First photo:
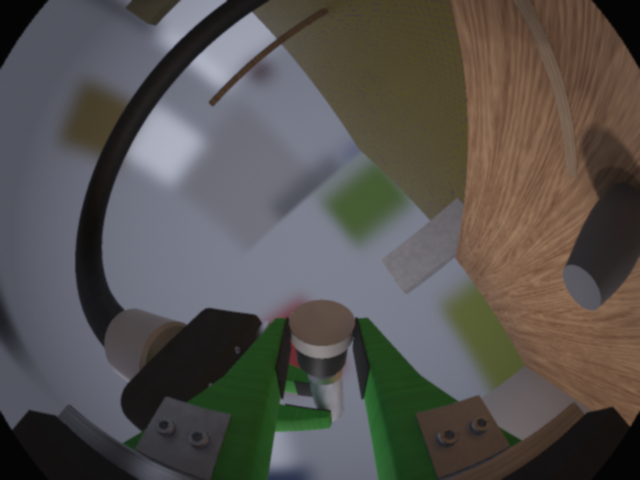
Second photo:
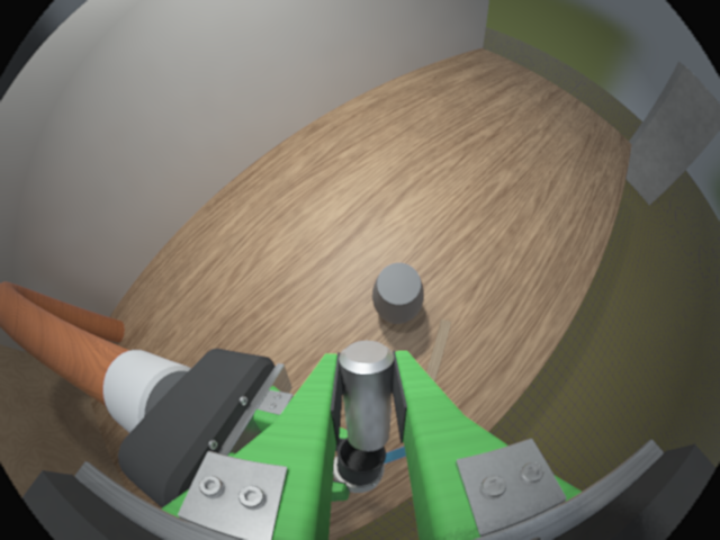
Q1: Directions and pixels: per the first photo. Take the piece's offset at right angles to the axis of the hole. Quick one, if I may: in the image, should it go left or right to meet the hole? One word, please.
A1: left

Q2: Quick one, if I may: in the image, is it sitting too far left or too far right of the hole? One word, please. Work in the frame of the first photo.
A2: right

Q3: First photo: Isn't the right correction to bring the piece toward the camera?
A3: Yes

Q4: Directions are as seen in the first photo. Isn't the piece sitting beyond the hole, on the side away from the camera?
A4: Yes

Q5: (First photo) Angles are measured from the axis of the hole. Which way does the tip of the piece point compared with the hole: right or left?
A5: Left

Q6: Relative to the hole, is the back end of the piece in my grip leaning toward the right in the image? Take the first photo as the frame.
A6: Yes

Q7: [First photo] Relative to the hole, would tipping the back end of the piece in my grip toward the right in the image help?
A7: No

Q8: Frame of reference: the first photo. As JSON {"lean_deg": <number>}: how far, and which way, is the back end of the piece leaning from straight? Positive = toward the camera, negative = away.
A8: {"lean_deg": 7.2}
